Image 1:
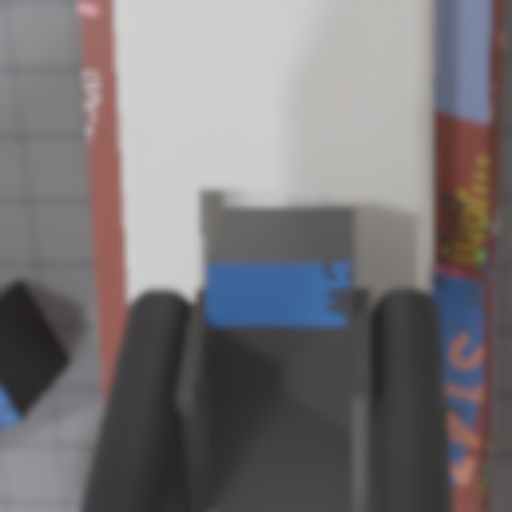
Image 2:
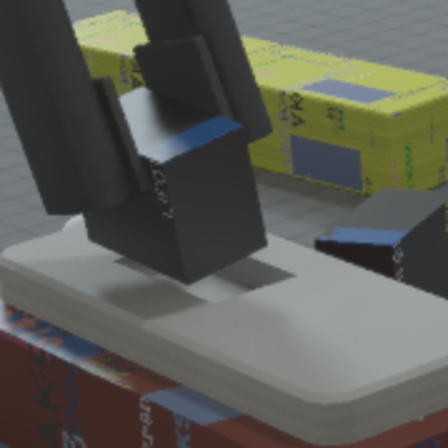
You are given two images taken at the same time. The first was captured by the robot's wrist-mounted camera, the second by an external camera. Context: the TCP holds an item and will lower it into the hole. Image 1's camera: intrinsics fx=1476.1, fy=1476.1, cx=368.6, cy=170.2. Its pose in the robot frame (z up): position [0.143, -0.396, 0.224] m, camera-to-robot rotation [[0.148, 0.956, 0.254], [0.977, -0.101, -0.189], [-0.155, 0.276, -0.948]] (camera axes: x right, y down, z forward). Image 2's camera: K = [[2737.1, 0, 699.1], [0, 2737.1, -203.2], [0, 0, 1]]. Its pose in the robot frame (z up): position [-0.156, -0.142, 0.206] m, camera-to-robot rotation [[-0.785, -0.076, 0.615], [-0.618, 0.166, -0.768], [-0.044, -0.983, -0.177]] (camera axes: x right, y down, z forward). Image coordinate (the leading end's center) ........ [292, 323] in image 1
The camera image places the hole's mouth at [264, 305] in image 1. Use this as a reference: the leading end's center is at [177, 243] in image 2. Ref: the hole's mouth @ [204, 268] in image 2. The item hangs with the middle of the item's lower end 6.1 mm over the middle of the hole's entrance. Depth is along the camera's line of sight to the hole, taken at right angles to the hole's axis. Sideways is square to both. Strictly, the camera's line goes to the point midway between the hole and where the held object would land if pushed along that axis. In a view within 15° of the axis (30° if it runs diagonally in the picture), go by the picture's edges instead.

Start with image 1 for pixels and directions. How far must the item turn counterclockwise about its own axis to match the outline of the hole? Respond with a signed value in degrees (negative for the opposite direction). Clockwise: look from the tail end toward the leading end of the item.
0
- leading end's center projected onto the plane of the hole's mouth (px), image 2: [180, 276]
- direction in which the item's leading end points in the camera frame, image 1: [0.00, -0.25, 0.97]
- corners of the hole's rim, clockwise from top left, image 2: [112, 260], [195, 235], [298, 275], [213, 303]
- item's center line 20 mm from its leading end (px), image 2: [155, 141]
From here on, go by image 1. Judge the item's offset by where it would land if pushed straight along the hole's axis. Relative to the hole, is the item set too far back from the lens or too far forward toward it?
Too far forward toward the lens, 2.6 mm.
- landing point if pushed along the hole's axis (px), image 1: [301, 307]
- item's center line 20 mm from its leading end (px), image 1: [283, 383]
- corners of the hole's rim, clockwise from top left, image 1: [197, 187], [327, 193], [329, 420], [205, 412]
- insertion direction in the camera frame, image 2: [0.04, 0.98, 0.18]
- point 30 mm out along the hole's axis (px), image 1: [208, 398]
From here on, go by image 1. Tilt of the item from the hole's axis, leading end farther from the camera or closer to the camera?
farther
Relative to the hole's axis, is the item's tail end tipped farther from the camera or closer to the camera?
closer
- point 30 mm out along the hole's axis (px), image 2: [191, 107]
